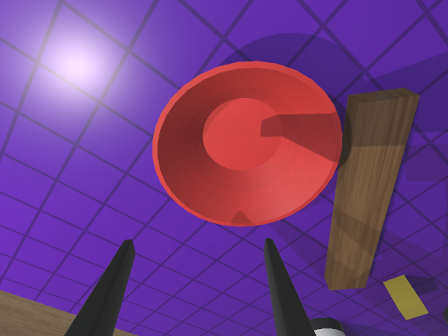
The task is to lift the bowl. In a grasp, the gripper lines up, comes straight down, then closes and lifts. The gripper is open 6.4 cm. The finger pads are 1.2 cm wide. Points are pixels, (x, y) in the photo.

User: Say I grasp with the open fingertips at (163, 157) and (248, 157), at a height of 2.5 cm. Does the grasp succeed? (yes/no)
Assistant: no
